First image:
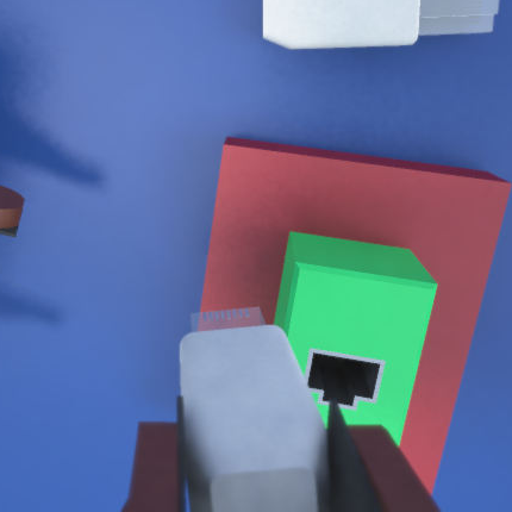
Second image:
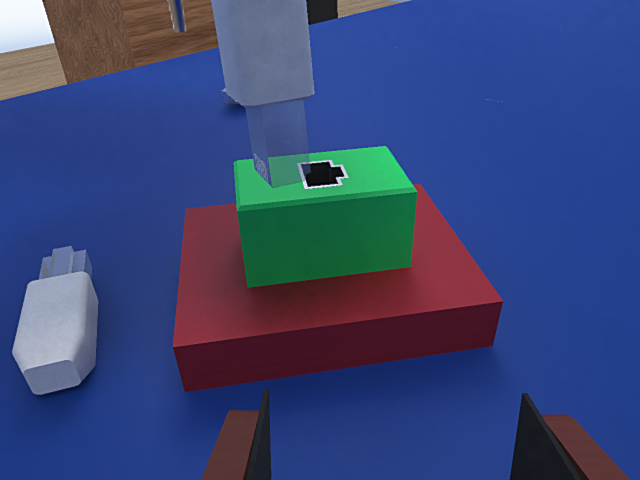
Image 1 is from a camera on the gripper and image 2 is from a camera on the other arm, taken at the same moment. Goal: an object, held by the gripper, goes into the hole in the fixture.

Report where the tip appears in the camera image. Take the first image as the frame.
(226, 327)
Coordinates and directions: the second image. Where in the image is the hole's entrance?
(318, 173)
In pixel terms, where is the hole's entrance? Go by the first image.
(343, 375)
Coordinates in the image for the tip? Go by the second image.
(279, 175)
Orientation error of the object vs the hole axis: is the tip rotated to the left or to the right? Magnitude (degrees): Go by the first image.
8 degrees left
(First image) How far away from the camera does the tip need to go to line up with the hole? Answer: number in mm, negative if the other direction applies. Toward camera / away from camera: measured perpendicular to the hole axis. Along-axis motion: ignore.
16.6
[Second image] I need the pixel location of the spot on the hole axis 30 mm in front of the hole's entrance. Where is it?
(314, 46)
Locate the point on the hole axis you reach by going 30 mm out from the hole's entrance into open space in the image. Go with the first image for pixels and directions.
(370, 476)
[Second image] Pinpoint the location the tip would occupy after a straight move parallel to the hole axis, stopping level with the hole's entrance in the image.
(283, 229)
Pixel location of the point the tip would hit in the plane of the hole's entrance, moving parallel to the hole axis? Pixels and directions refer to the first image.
(229, 301)
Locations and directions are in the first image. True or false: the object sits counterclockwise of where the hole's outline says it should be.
True.
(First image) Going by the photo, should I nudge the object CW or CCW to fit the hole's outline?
Nudge it 13° CW.
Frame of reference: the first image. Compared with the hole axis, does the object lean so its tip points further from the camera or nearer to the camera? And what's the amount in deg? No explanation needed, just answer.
0 degrees
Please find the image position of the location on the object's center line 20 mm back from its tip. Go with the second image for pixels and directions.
(265, 67)
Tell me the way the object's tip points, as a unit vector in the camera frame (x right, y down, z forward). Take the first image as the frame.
[0.01, -0.21, 0.98]
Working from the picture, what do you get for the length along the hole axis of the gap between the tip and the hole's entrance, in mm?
12.3
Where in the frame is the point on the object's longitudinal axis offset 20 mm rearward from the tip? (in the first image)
(238, 384)
